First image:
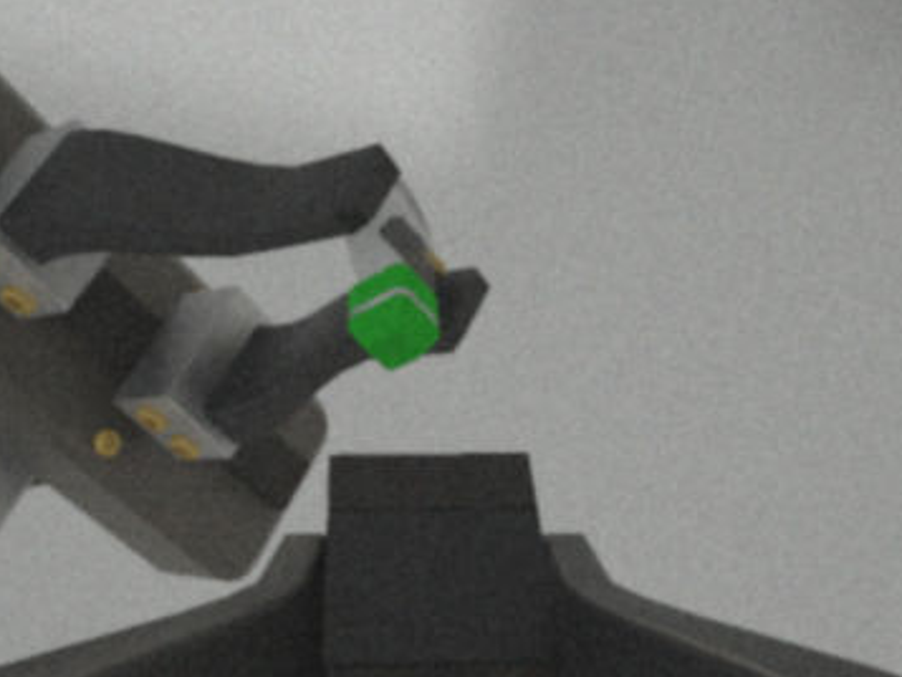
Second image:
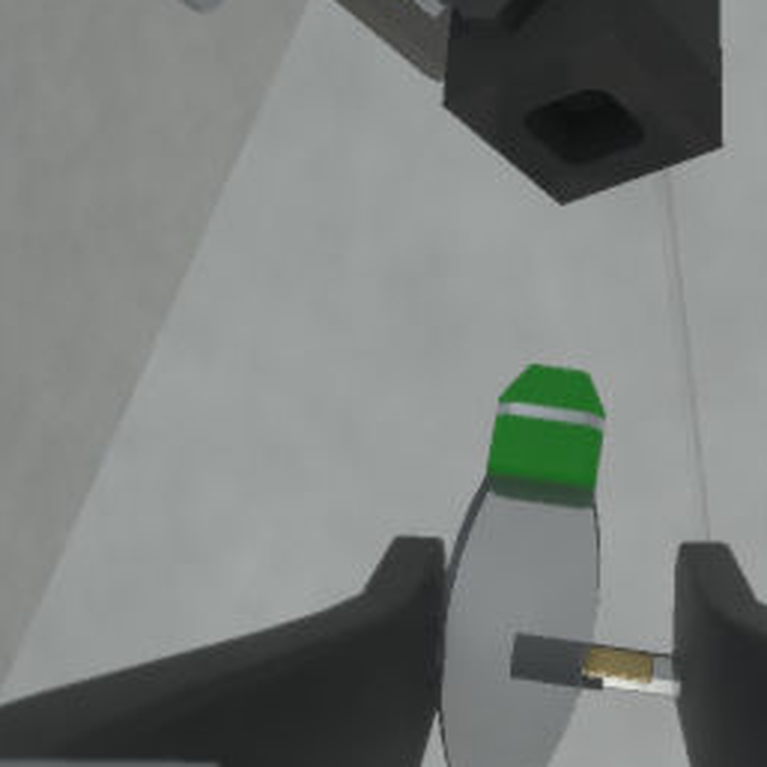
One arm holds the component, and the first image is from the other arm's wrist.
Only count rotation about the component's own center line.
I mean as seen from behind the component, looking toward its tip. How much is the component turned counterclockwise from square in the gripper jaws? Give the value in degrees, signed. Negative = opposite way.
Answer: 0
